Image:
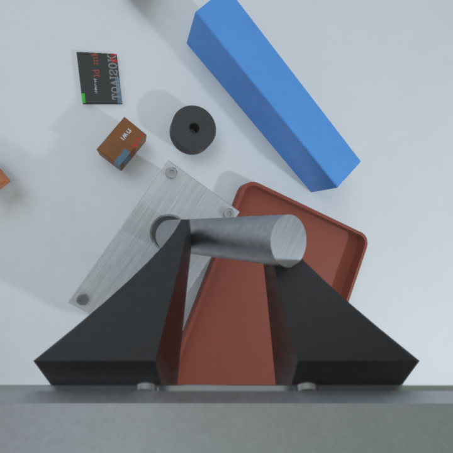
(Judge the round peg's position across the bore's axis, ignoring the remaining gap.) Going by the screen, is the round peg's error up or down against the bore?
The error is down on the screen.
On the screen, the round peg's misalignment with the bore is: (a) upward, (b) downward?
(b) downward
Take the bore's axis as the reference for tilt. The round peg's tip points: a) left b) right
a
